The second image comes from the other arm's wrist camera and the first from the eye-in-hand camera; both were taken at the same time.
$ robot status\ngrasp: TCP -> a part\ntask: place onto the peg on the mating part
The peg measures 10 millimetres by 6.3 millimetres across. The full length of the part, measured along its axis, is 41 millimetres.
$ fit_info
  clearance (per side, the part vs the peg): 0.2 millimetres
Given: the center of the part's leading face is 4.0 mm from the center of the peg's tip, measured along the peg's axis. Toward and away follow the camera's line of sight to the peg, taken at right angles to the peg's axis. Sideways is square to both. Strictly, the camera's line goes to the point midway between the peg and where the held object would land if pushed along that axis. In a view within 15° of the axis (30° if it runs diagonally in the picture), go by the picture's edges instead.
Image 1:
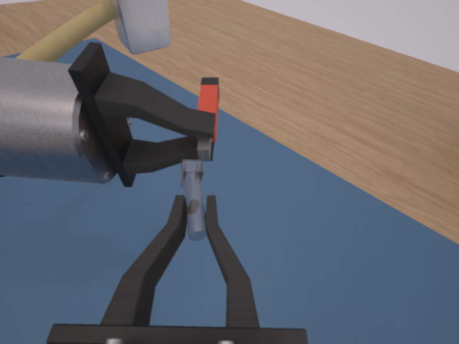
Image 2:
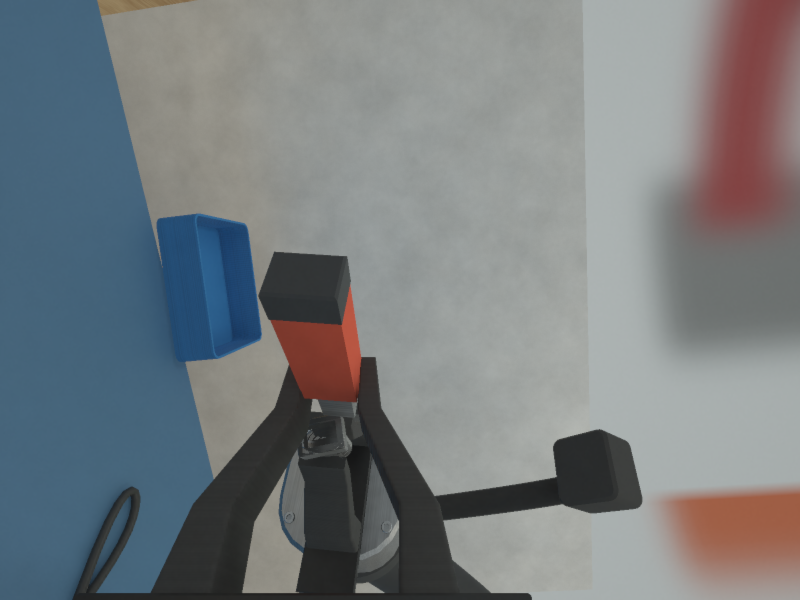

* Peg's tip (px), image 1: [203, 155]
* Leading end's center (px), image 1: [190, 167]
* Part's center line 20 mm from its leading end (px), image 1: [193, 197]
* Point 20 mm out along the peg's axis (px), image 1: [200, 185]
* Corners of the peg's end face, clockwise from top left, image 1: [197, 149], [208, 149], [209, 161], [199, 161]
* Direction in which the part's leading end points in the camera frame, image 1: [-0.18, -0.80, 0.56]
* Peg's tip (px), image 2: [340, 407]
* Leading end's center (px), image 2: [319, 434]
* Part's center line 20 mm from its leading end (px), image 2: [328, 442]
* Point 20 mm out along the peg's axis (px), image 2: [347, 429]
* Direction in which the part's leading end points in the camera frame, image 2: [0.01, -0.43, -0.90]
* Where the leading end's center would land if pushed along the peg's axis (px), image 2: [317, 429]
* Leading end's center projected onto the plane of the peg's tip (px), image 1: [190, 162]
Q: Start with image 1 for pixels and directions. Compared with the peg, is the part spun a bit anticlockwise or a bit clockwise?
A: clockwise
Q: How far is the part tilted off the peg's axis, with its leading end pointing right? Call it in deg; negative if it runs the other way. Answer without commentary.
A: -12
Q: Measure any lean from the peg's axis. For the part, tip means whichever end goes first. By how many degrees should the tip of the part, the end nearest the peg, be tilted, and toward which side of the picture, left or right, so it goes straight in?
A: 12° to the right
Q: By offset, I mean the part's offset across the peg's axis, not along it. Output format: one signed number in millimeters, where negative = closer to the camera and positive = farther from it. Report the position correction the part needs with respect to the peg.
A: -7
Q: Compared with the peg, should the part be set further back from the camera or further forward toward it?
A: Further forward
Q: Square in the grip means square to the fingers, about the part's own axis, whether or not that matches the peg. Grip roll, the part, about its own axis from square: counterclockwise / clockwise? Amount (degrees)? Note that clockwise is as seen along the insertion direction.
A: 17° clockwise
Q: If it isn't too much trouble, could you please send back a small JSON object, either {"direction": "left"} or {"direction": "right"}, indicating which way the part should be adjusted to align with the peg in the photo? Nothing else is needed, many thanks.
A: {"direction": "right"}
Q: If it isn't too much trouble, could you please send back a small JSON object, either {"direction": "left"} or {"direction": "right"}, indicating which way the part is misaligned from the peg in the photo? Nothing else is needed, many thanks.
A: {"direction": "left"}
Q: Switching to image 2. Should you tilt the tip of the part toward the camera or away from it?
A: away
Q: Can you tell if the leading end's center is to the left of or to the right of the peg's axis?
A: Left
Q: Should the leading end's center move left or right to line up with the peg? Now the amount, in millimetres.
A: 9 mm right
